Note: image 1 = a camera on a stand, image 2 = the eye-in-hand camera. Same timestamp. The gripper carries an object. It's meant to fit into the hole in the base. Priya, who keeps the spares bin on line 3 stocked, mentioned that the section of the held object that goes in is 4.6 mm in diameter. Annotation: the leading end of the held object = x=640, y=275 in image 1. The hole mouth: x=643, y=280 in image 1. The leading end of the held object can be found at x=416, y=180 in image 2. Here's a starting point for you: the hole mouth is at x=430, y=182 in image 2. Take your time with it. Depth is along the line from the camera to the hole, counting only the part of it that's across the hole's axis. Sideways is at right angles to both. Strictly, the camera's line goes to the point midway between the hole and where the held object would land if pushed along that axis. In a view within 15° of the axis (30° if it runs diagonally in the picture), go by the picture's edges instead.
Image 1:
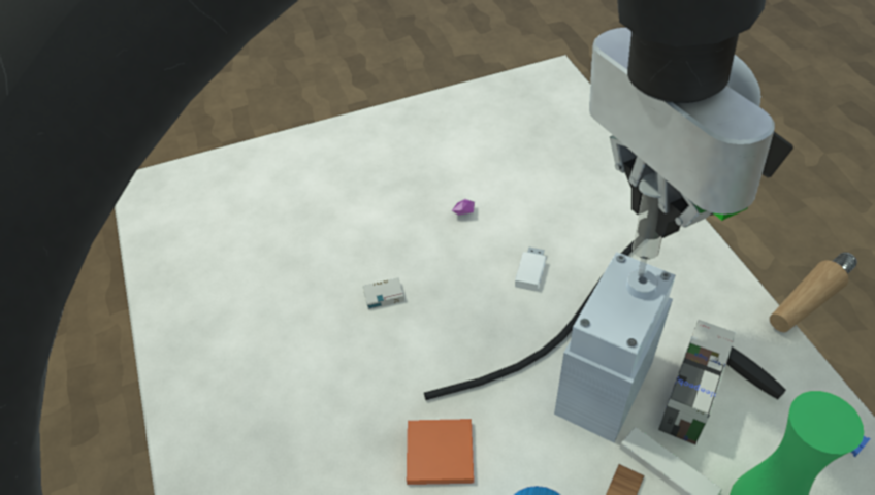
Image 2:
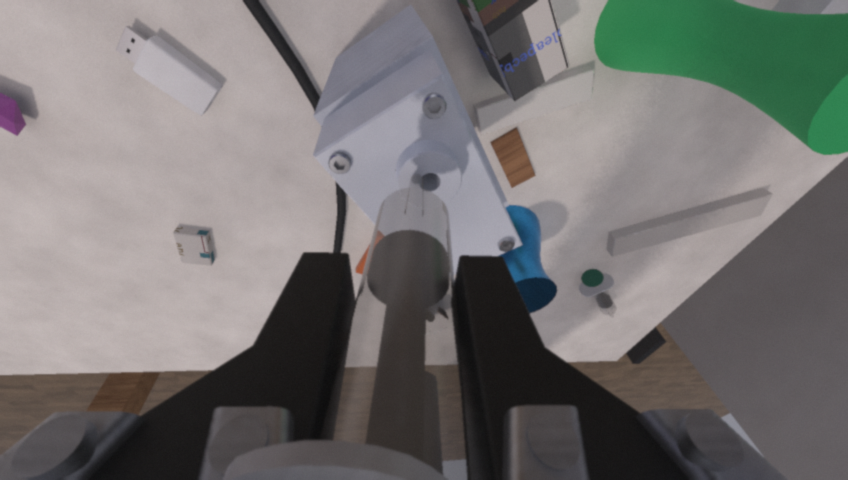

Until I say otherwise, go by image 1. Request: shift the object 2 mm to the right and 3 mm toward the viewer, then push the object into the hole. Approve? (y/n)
No. Tilt the object's rear end 2° to the right and 9° toward the viewer, pivoting on its leading end. Then make that move, and push it straight in.
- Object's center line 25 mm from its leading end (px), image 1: x=646, y=245
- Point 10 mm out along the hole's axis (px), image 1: x=645, y=270
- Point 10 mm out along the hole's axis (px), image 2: x=434, y=202
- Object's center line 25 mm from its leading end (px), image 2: x=412, y=229
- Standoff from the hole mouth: 0 mm
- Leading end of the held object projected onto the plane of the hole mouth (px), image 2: x=416, y=179
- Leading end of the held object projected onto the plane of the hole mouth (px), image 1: x=640, y=275
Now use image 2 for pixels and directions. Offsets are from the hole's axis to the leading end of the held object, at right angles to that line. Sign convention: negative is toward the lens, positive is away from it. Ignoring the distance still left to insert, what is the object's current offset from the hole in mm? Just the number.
-2
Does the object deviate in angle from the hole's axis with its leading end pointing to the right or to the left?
Right
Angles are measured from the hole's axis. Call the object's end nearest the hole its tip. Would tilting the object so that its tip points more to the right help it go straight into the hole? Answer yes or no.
no
